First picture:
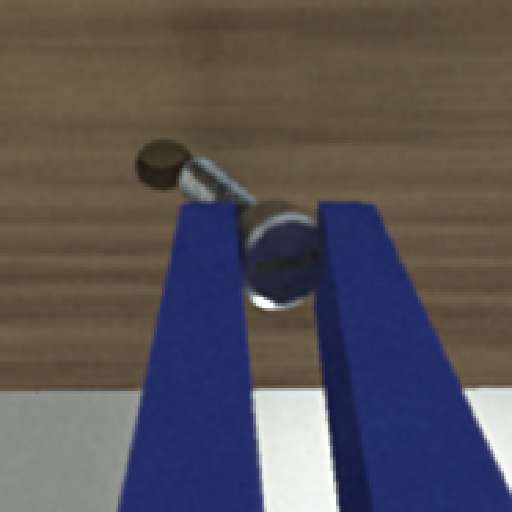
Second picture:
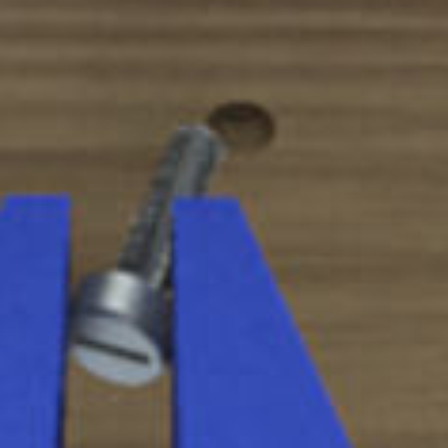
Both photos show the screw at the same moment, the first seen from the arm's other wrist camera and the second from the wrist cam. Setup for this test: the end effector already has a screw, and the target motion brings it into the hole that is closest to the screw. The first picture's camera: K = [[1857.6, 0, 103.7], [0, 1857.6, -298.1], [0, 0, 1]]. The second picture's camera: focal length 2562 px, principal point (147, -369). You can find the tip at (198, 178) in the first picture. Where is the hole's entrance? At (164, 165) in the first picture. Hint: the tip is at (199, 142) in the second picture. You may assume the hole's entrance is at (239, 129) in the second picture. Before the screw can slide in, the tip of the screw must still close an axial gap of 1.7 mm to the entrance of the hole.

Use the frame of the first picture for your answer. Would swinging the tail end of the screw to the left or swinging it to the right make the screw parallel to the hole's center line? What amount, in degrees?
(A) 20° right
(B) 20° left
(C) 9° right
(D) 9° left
B
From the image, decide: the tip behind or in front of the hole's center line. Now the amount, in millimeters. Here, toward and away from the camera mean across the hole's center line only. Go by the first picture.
behind, 0.4 mm
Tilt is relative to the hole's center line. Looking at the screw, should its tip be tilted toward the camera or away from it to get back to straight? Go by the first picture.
toward
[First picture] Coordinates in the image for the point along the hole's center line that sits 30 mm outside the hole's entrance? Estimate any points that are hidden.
(176, 395)
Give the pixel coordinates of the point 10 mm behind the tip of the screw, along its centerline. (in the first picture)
(244, 222)
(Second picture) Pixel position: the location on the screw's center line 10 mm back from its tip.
(152, 252)
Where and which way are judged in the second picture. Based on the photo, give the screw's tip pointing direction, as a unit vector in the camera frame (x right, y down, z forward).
[0.33, -0.60, 0.73]
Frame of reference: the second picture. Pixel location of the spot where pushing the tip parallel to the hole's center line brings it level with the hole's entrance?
(198, 126)
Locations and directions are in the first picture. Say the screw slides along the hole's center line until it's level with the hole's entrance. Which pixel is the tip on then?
(197, 167)
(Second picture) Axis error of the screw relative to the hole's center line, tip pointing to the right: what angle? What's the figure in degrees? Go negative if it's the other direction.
20
